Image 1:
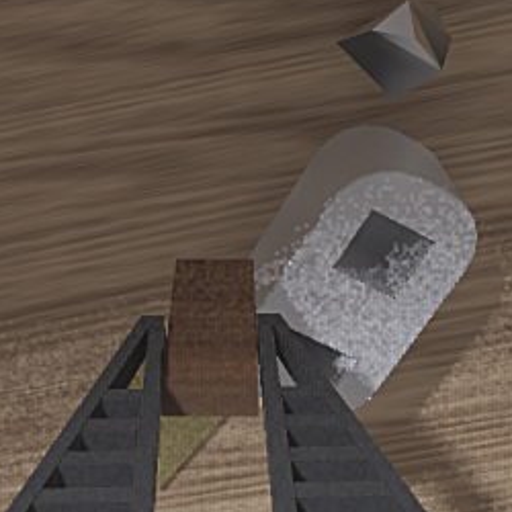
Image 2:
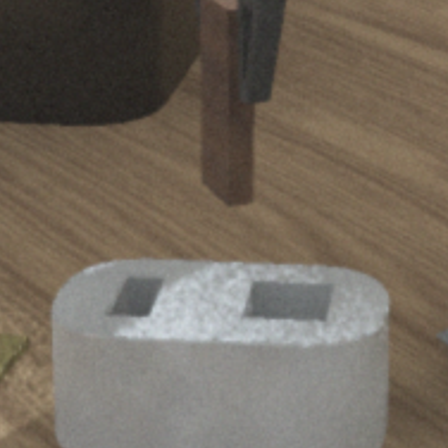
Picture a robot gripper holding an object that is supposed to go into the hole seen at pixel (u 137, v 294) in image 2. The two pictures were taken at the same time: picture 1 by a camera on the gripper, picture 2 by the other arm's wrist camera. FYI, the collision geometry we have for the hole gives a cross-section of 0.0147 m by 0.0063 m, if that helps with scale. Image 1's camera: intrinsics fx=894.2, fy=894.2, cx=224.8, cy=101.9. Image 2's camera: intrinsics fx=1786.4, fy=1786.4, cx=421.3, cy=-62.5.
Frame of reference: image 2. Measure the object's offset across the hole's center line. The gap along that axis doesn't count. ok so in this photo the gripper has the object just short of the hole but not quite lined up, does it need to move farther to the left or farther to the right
farther to the left
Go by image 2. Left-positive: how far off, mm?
-15.2 mm
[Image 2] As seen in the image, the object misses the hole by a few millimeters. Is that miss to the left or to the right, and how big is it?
To the right, 15.2 mm
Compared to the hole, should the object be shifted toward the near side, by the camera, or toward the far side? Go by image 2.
Toward the near side, 24.6 mm.
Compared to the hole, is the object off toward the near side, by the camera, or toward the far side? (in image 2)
Toward the far side, 24.6 mm.
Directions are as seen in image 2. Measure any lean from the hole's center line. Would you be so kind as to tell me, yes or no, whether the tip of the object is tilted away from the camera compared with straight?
No
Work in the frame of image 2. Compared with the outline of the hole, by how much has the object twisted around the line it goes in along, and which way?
Anticlockwise, 30°.
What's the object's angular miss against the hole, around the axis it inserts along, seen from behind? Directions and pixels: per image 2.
30 degrees counterclockwise
